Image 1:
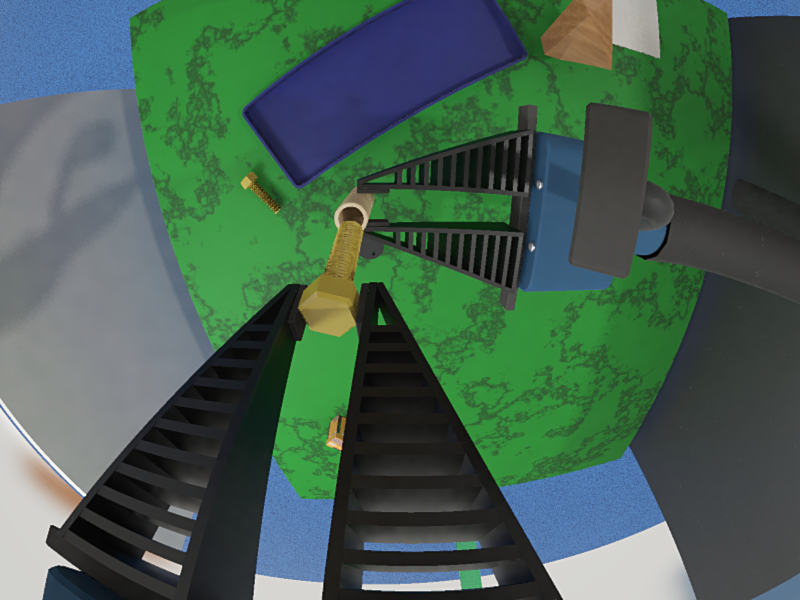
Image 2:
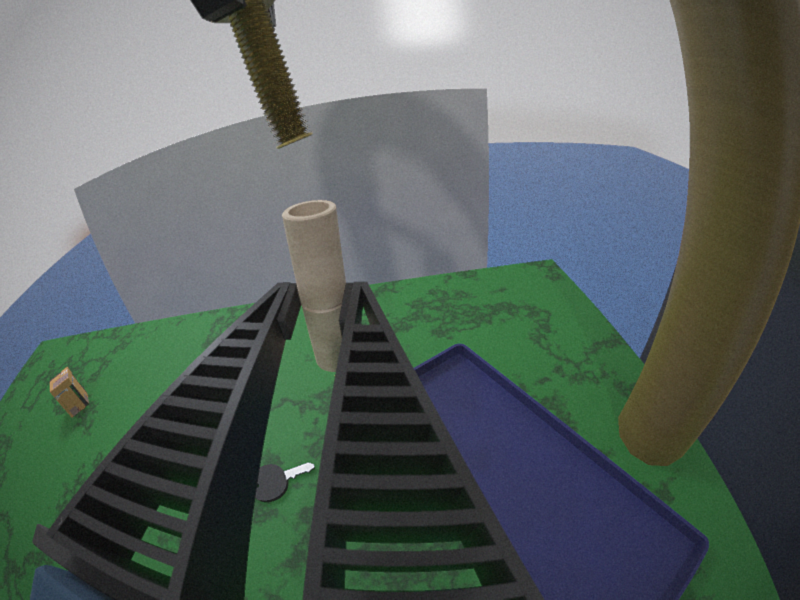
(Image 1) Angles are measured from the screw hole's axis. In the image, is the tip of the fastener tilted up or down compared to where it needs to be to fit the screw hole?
up
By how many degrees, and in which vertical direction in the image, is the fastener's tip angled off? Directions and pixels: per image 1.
15° up
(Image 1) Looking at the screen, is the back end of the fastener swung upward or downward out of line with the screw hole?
downward
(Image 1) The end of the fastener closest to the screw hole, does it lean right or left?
It leans right.
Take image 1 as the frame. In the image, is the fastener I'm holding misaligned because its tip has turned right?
Yes
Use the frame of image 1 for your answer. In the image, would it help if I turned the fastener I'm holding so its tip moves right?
No
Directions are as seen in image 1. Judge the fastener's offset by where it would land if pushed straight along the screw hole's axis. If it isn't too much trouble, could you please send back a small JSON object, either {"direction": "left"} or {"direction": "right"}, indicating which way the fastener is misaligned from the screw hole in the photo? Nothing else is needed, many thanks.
{"direction": "right"}
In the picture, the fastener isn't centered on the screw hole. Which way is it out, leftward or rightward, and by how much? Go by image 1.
Rightward, 2.1 mm
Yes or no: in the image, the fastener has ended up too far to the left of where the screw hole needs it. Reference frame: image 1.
No
